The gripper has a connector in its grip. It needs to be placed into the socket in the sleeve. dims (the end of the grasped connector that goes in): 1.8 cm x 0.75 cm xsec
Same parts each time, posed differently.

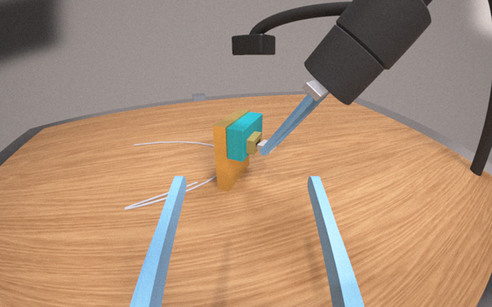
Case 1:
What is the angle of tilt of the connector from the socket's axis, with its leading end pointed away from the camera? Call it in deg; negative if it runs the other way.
10
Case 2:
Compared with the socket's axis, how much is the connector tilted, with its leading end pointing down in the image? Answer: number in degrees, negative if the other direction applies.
-6
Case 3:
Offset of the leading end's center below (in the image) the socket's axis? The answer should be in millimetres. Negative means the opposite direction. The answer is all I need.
0.9
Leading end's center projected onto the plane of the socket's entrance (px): (257, 143)
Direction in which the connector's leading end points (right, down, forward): [-0.83, -0.26, 0.49]

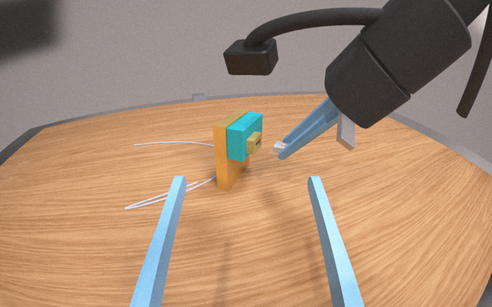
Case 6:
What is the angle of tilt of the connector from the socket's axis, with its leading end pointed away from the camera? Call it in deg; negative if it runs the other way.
0
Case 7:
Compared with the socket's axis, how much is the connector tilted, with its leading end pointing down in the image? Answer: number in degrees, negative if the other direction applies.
0
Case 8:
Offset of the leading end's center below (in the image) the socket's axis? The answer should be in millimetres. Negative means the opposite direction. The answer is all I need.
0.0
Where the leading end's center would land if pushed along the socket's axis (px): (258, 143)
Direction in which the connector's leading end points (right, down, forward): [-0.93, -0.18, 0.33]

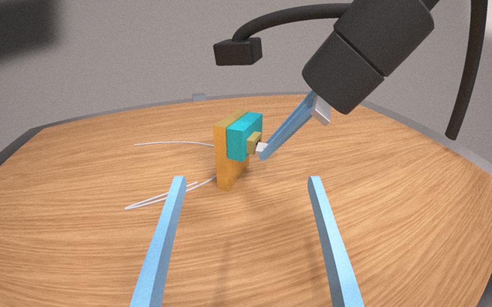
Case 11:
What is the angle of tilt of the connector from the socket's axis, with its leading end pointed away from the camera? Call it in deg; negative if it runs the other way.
-9
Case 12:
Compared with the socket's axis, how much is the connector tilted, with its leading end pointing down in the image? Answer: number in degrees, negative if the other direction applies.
1
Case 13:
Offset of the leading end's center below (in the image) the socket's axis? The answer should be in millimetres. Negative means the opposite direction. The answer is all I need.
6.8
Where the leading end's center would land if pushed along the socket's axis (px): (255, 148)
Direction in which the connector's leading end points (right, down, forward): [-0.97, -0.16, 0.19]

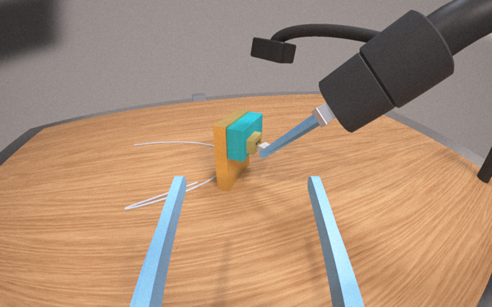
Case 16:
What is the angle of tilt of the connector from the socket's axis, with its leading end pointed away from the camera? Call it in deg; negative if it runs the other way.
10
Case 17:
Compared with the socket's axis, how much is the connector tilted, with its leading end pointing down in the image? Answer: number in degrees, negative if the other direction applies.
-18
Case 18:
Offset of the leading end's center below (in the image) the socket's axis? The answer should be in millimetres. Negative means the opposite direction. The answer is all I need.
2.6
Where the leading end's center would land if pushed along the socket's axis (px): (258, 145)
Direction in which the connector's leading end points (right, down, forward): [-0.77, -0.45, 0.45]

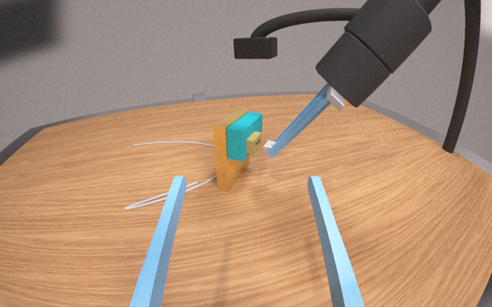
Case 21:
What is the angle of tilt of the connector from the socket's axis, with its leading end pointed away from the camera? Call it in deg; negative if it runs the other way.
1
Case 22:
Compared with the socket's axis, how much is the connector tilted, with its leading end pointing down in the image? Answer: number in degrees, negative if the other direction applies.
-3
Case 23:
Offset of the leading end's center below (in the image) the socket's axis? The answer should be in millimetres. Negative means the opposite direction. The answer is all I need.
1.1
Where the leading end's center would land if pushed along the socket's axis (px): (258, 144)
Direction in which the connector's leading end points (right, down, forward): [-0.91, -0.23, 0.35]
